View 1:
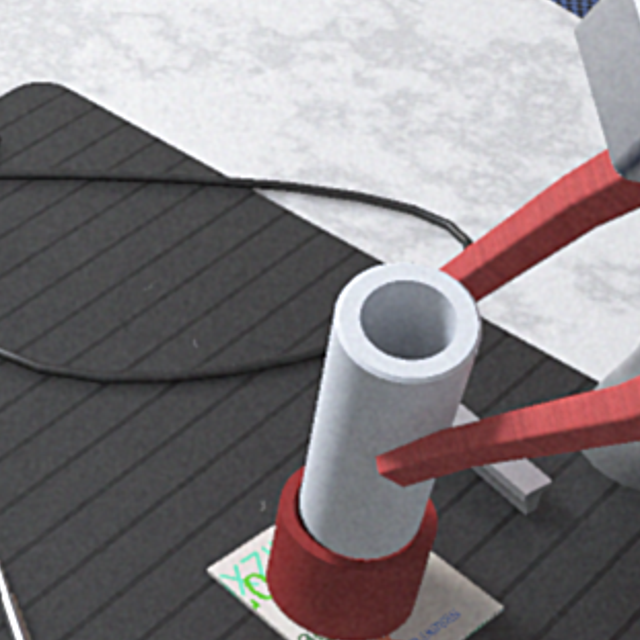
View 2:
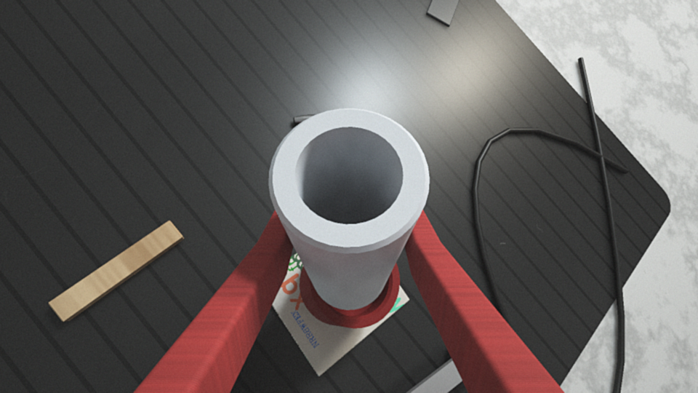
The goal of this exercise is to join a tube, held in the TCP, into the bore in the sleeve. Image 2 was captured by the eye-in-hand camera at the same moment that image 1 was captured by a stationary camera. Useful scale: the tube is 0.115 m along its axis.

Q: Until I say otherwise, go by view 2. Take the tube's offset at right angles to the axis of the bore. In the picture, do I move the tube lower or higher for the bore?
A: Move it lower in the picture.

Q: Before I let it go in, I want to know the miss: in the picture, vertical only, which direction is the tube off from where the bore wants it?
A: Up

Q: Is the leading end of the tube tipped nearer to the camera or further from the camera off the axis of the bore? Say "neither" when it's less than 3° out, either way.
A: further

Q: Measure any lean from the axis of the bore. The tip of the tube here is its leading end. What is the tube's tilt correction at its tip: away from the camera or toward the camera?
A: The tip needs 13° toward the camera.

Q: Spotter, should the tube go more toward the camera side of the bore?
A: No

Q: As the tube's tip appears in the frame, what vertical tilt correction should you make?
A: Tip tilted up

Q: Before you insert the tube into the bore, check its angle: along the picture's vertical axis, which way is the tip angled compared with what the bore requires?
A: Down

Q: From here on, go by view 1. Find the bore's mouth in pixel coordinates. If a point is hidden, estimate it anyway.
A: [358, 512]

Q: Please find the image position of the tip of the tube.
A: [361, 504]

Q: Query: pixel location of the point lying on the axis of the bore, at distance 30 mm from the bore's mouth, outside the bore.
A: [373, 450]

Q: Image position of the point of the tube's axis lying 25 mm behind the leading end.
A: [369, 469]

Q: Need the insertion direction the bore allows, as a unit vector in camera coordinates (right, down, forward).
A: [-0.01, 0.73, 0.69]

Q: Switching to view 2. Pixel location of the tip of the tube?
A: [348, 270]

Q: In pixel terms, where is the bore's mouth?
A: [356, 278]

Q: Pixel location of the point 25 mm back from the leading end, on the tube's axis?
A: [348, 259]

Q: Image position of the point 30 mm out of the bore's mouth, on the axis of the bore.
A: [374, 273]

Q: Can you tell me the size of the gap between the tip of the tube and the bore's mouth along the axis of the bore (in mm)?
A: 12.7

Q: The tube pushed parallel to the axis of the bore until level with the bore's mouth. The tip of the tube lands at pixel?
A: [342, 273]

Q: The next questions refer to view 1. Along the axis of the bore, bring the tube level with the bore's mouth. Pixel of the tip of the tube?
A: [354, 529]
